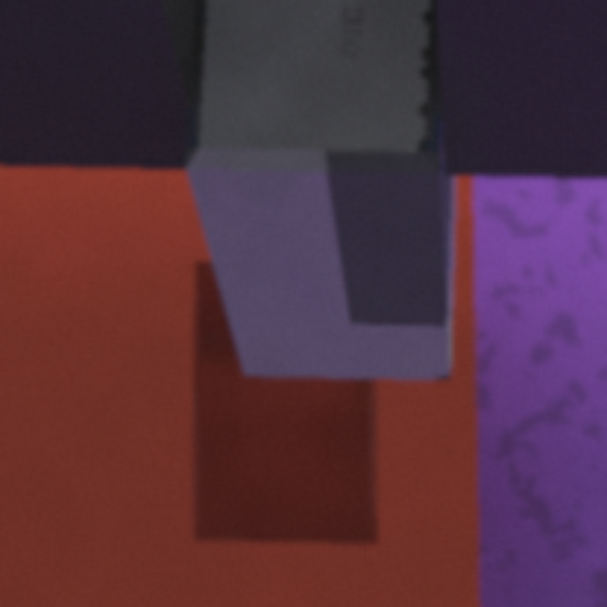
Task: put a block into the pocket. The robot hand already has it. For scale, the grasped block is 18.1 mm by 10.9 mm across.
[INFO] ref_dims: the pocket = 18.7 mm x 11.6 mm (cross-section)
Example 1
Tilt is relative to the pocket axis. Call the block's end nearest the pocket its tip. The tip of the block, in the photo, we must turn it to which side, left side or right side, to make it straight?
left
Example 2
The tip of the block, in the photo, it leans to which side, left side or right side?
right
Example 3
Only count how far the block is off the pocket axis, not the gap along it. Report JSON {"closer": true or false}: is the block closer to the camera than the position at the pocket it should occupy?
{"closer": false}
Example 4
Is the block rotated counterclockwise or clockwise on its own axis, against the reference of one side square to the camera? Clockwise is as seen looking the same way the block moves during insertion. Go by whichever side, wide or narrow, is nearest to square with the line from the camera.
Clockwise
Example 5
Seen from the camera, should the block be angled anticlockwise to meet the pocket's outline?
Yes
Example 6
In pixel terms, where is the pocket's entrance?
[285, 401]
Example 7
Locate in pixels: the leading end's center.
[354, 226]
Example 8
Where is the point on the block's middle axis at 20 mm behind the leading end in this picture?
[325, 13]
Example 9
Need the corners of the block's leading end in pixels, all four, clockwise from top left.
[272, 83], [448, 86], [439, 373], [258, 369]
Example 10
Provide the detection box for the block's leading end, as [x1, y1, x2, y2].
[258, 83, 448, 373]
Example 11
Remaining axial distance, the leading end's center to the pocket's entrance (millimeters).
20.2 mm
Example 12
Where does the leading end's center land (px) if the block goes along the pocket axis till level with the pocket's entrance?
[343, 377]
